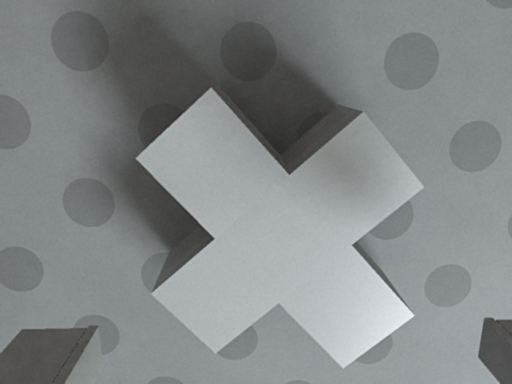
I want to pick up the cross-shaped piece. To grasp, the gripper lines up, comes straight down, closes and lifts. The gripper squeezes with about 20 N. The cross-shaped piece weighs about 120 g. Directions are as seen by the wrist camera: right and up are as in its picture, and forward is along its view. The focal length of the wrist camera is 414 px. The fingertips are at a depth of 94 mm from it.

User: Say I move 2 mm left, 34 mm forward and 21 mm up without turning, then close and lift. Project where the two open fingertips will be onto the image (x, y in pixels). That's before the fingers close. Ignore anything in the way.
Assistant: [136, 236] and [413, 231]

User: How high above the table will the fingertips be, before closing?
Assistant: 24 mm

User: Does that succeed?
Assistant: Yes
